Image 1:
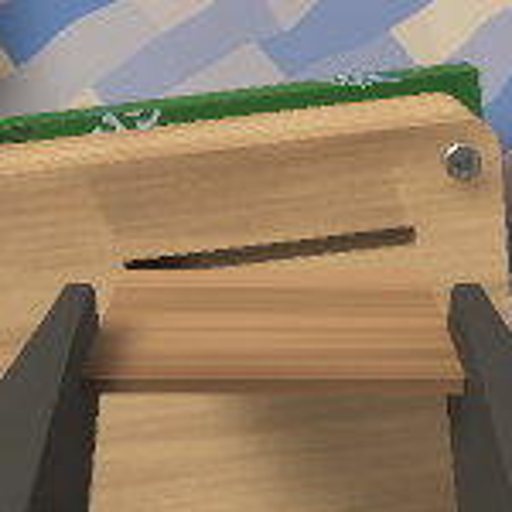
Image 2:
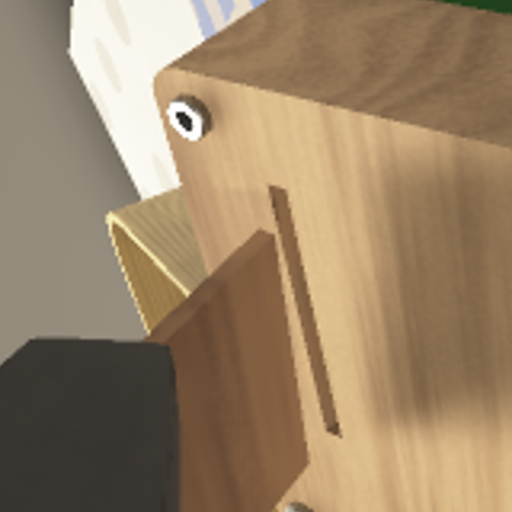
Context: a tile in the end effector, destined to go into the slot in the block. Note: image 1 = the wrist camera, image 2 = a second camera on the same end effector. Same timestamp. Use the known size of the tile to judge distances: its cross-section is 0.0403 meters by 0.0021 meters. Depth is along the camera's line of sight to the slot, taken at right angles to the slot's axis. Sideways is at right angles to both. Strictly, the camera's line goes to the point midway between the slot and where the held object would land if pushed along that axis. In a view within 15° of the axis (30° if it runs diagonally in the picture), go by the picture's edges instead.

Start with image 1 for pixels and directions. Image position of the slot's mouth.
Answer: (270, 252)
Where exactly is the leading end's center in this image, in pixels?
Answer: (273, 276)
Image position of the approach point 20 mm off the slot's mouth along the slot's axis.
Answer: (274, 297)
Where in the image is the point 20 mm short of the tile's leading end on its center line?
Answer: (273, 330)
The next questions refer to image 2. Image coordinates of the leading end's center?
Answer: (287, 357)
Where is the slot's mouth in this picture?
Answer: (308, 322)
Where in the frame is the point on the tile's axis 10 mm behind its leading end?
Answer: (236, 414)
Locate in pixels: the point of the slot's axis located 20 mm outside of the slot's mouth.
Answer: (202, 429)
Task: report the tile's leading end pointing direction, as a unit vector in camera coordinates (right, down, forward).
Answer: [0.43, -0.61, 0.67]
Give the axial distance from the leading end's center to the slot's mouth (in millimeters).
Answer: 6.3
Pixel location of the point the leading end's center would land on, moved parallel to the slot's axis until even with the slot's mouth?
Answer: (318, 325)
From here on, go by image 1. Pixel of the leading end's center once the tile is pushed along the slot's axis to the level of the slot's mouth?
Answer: (271, 263)
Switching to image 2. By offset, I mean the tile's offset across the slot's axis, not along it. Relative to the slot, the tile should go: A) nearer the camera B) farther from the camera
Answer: B
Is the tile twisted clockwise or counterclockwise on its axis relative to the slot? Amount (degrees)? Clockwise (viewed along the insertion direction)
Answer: 7° clockwise
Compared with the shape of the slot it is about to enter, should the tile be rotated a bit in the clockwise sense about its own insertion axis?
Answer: No
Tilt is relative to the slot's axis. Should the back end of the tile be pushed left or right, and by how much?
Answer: Left, 2°
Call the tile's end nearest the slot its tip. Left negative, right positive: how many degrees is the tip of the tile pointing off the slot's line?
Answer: -2°
